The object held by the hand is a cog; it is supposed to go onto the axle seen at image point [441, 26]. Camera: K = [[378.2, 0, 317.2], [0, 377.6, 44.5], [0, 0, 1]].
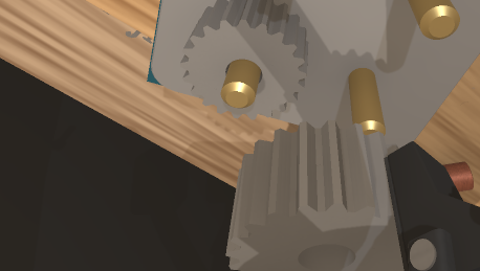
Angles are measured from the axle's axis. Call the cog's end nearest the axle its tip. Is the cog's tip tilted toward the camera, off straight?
Yes.
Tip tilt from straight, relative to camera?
3.7° toward the camera.
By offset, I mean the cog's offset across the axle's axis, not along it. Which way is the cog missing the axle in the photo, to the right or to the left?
It's missing it to the left.
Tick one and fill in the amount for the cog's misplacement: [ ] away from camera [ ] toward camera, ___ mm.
Away from camera, 21 mm
